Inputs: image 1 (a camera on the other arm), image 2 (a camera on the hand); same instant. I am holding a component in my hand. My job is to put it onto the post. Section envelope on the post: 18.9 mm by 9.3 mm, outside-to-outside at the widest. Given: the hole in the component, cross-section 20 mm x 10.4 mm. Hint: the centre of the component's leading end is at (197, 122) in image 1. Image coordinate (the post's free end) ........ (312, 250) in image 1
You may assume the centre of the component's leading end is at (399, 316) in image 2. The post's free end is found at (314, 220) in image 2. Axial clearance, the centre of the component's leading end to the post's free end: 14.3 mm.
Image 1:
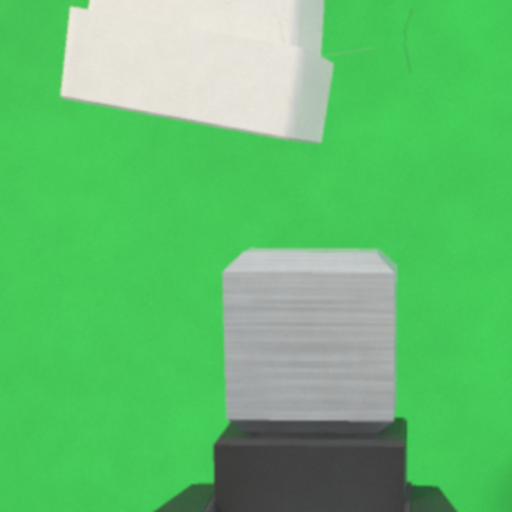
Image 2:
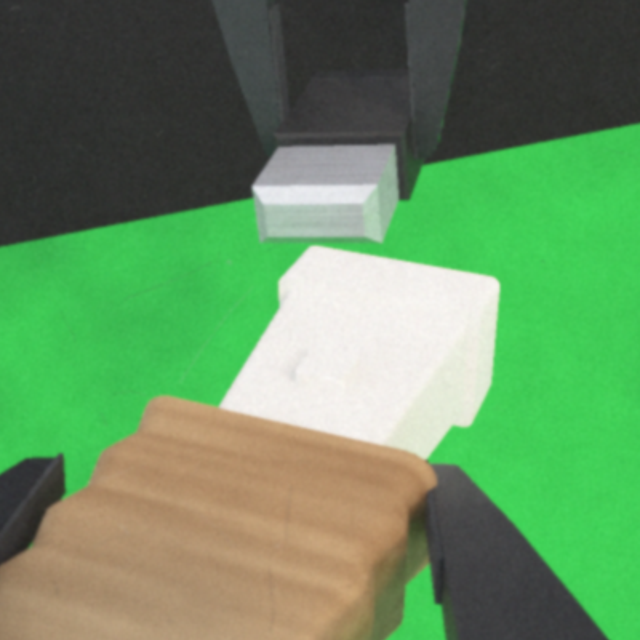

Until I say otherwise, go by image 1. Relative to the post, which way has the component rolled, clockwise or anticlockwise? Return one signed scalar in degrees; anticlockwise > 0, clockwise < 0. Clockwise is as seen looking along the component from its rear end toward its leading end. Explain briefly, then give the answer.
Across its leading end, its midline runs from (88, 102) to (308, 142)
Matched to the post, that would run from (84, 101) to (310, 143)
So it's rolled about 6° clockwise
=> -6
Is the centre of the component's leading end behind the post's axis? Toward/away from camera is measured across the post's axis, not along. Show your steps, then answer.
Image 1: leading end at (197, 122), post at (312, 250)
Image 2: leading end at (399, 316), post at (314, 220)
Let g be the gap along the axis, d the offset away from image 1's camera, and s the offset to the right in image 1
s ≈ -12.9 mm
In image 1 it looks 15.1 mm out along the axis: 1.0 g + 0.09 d = 15.1
In image 2 it looks 16.5 mm across the axis (right is positive): 0.65 d - 0.76 s = 16.5
Solving: g = 14.2 mm, d = 10.3 mm
=> Yes
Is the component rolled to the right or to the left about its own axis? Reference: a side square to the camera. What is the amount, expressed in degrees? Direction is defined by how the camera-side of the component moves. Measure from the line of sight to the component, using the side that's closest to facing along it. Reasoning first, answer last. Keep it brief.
Across its leading end, its midline runs from (88, 102) to (308, 142)
Square to the camera, that would run from (79, 101) to (310, 142)
So it's rolled about 18° to the left
=> Left, 18°
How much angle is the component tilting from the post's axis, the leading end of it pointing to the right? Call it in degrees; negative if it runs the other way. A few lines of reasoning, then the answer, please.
Leading end at (197, 122)
10 mm back along its center line: (209, 35)
If it were straight, that would be at (194, 34)
The difference has a component of 14.6 px to the right
At about 8.71 px/mm, that's 14.6 / 8.71 = 1.7 mm
Its rear end leans asin(1.7 / 10) = 10° that way, so its leading end points to the left
=> -10
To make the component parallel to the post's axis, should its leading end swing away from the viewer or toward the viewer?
Toward
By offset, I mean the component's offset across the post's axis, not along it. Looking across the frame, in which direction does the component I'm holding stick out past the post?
To the left.
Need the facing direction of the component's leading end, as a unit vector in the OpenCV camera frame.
[-0.18, 0.96, 0.20]
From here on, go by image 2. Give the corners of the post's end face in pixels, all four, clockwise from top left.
(263, 204), (362, 203), (365, 236), (267, 236)
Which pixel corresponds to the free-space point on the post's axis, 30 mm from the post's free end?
(263, 317)
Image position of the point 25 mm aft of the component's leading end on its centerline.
(333, 413)
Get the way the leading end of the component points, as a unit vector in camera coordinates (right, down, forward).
[0.36, -0.49, 0.80]
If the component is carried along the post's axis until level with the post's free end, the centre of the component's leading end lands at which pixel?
(414, 270)
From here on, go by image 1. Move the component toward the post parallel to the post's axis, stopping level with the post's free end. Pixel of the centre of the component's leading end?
(201, 243)
